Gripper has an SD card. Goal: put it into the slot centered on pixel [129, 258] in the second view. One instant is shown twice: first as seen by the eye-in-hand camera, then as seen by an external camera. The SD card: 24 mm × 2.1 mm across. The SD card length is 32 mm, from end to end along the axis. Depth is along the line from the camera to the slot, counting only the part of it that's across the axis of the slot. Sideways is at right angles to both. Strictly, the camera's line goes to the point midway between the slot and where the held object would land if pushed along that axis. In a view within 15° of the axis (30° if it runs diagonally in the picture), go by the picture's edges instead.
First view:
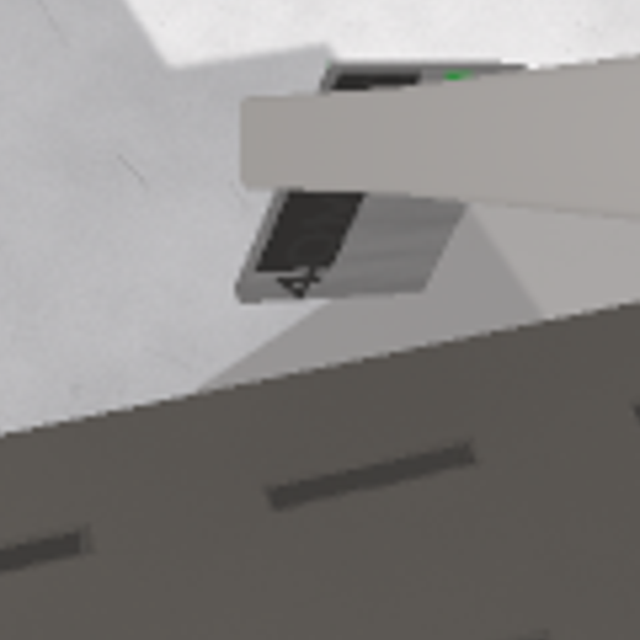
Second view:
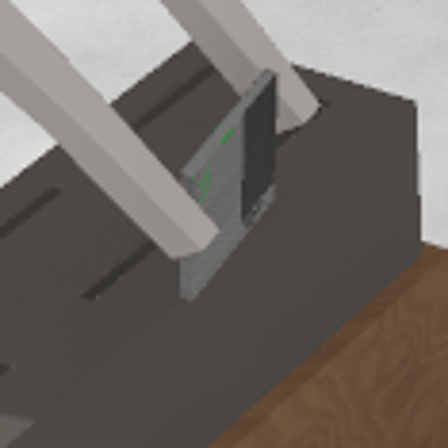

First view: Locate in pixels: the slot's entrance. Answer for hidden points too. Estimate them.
(374, 472)
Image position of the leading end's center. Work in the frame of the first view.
(329, 293)
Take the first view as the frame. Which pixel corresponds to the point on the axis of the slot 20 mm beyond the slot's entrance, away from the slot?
(417, 395)
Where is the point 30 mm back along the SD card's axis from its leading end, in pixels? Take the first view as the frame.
(428, 82)
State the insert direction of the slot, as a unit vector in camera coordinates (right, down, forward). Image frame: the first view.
[-0.15, 0.49, 0.86]
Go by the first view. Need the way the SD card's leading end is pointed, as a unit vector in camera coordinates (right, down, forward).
[-0.30, 0.72, 0.62]
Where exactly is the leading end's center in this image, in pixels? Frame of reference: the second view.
(227, 248)
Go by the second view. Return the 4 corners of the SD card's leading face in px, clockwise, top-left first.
(262, 194), (273, 200), (191, 302), (180, 296)
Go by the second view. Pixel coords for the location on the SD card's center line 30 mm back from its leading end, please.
(229, 129)
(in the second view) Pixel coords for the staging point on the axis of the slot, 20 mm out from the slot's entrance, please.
(119, 152)
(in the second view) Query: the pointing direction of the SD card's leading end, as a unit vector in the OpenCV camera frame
[-0.08, 0.52, 0.85]
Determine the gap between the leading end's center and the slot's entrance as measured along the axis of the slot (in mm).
8 mm
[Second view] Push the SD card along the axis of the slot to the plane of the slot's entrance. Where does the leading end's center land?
(230, 289)
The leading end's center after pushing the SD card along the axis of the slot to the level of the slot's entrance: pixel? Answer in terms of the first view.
(315, 325)
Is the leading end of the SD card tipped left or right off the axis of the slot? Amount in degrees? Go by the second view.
left, 3 degrees
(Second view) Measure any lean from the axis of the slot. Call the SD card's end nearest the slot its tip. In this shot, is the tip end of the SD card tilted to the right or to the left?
It's tilted to the left.
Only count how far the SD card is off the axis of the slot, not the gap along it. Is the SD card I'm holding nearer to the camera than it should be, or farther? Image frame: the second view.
It's nearer than it should be.
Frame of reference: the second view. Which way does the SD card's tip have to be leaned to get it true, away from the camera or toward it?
Toward
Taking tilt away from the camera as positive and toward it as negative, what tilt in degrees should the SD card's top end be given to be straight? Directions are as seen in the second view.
+21°
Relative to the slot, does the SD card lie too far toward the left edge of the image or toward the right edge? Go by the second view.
It lies too far toward the right edge.
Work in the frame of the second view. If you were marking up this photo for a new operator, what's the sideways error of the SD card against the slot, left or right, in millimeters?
Right, 16 mm
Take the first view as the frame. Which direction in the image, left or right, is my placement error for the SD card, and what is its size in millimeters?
Left, 13 mm
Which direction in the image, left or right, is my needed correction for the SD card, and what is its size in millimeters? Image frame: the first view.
Right, 13 mm
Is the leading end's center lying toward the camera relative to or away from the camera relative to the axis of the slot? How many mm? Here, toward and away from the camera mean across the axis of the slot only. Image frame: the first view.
away, 14 mm
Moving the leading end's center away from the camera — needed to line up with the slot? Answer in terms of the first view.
no
